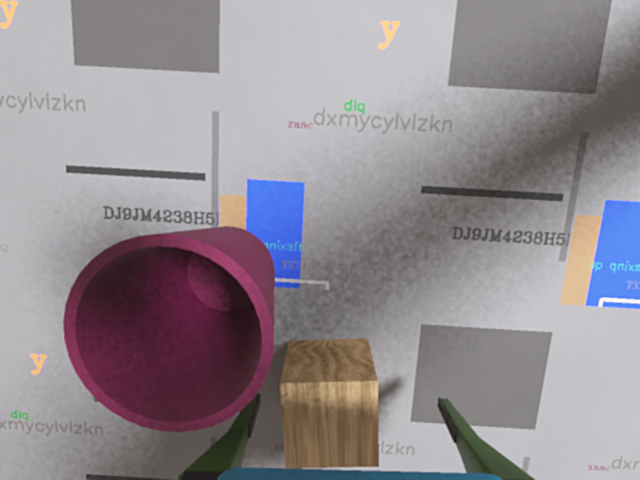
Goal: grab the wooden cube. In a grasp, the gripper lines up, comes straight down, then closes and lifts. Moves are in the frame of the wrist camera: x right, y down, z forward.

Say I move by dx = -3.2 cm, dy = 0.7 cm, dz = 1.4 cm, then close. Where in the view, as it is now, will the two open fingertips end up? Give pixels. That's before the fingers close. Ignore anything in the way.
(196, 400) and (358, 403)

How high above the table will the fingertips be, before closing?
1.7 cm

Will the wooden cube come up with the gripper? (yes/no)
no
